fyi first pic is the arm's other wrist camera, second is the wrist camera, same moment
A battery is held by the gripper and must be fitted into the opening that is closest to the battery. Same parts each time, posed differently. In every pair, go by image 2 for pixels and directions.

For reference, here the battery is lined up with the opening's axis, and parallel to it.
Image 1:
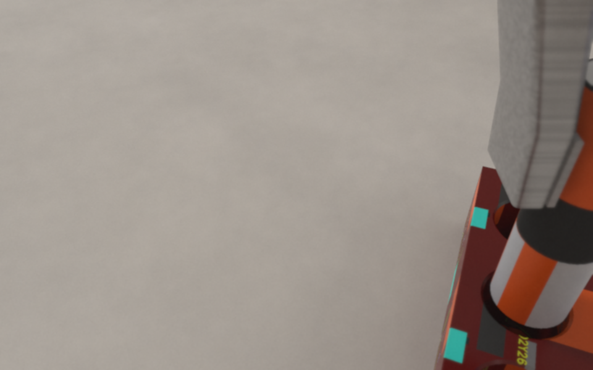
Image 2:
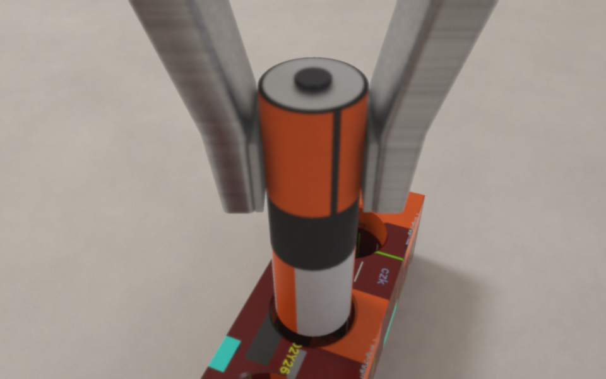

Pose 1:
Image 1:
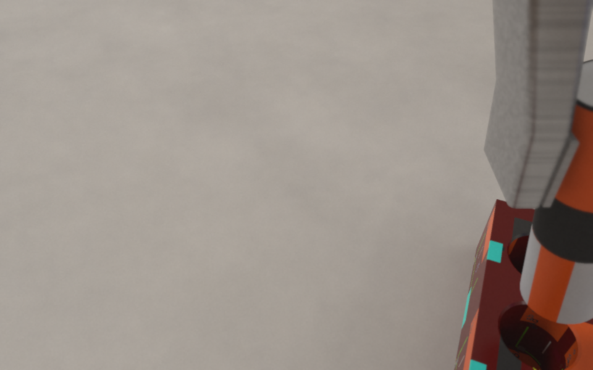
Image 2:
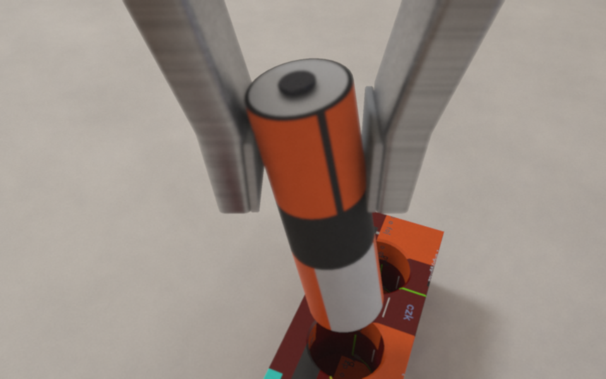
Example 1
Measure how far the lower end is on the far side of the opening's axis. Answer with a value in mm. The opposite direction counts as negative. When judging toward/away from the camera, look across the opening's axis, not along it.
0
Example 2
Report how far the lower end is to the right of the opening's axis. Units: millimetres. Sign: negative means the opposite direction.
-2
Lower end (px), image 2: (345, 299)
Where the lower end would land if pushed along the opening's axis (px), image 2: (340, 341)
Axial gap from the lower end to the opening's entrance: 23 mm

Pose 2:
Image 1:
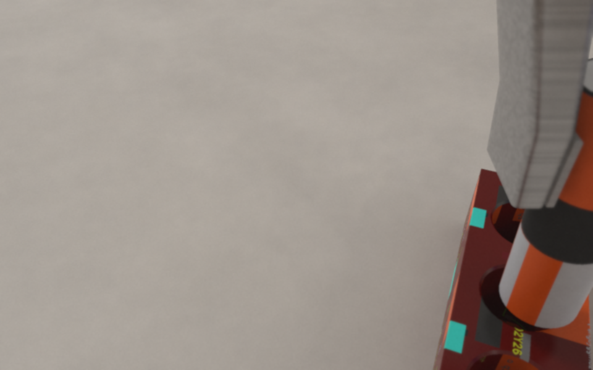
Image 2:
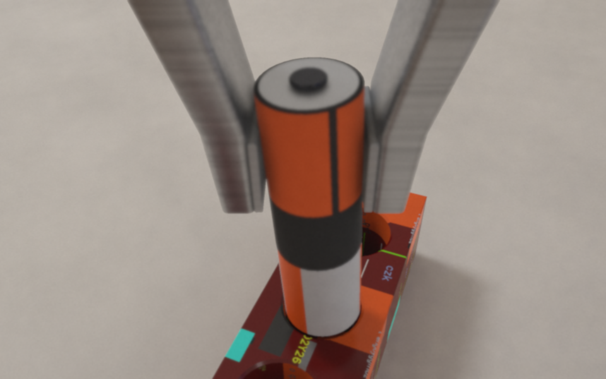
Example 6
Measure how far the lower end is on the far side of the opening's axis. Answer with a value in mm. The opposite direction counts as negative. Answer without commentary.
-7
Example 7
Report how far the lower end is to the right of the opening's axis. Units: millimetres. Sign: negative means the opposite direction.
0
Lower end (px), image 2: (323, 304)
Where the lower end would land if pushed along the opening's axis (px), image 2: (322, 322)
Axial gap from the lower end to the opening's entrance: 9 mm

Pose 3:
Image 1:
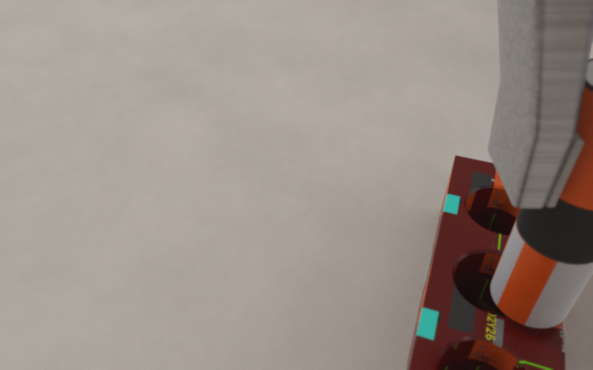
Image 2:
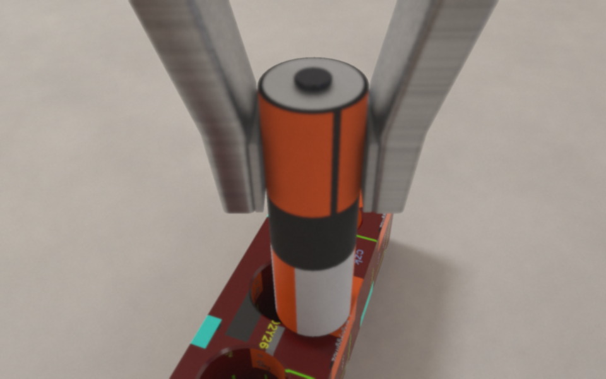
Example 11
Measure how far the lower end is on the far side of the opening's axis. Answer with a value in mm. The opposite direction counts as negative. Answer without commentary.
-8
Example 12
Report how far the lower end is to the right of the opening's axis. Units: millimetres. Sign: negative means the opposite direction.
+6
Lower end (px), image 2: (313, 304)
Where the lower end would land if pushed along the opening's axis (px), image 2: (313, 310)
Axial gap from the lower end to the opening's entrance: 3 mm

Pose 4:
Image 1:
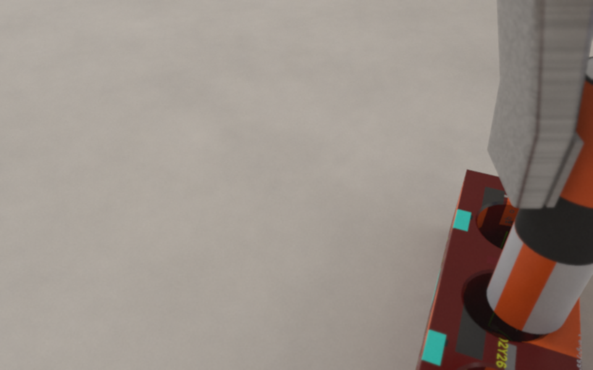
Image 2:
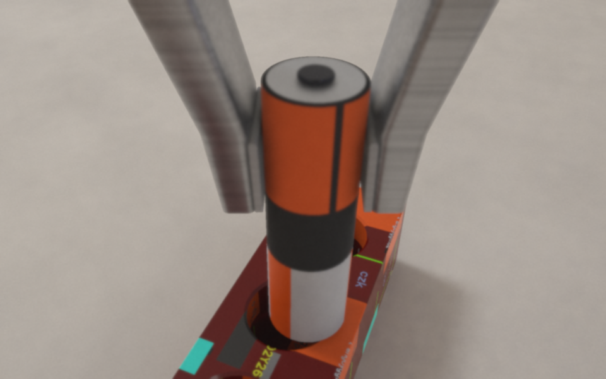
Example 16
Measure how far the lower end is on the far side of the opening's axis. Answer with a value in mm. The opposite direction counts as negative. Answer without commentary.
0
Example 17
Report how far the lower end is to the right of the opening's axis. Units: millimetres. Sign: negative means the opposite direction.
+5
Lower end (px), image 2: (307, 310)
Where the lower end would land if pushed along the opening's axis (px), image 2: (307, 311)
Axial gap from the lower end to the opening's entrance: 0 mm
